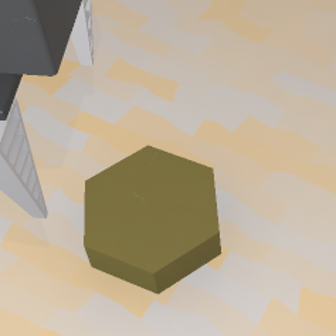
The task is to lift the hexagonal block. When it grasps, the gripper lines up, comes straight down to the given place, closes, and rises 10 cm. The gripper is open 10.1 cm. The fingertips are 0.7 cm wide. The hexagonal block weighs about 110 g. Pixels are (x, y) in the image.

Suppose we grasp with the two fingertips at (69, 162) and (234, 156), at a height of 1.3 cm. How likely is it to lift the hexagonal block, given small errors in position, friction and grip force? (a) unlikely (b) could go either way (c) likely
a
